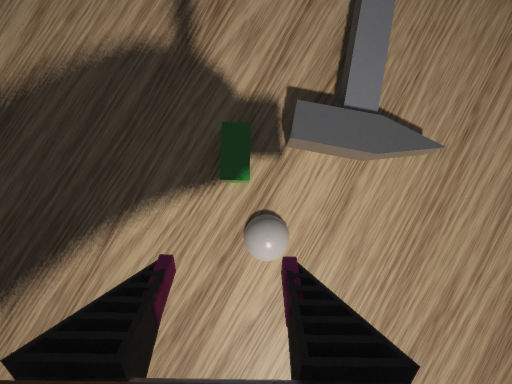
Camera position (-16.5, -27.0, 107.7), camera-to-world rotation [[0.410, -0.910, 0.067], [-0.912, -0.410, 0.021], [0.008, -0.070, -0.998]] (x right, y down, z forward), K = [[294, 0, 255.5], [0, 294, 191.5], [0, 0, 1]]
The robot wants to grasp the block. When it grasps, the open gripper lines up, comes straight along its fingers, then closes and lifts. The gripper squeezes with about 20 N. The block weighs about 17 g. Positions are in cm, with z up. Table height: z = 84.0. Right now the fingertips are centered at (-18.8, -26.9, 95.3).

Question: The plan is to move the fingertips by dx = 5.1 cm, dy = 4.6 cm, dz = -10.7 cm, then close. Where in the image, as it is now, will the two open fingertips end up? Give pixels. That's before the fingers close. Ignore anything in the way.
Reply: (186, 156) and (241, 157)

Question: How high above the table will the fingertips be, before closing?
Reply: 0.6 cm

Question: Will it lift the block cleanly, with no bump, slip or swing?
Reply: No.

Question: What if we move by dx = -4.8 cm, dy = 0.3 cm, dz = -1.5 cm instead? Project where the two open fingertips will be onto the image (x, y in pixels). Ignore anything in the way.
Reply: (131, 352) and (228, 353)

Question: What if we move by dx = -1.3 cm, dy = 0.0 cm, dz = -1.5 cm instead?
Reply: (171, 283) and (267, 285)

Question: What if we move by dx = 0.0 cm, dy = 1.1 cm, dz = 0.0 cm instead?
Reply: (150, 251) and (257, 253)

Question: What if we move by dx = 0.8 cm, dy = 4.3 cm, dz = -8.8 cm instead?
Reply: (158, 206) and (219, 207)

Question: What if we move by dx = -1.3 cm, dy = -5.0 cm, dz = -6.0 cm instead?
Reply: (265, 299) and (337, 300)

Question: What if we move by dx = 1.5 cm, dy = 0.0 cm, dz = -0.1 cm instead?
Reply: (191, 229) and (295, 231)

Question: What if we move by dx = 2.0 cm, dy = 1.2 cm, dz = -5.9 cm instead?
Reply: (196, 208) and (267, 210)

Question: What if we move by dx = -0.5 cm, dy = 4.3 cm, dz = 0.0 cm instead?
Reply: (76, 231) and (182, 233)
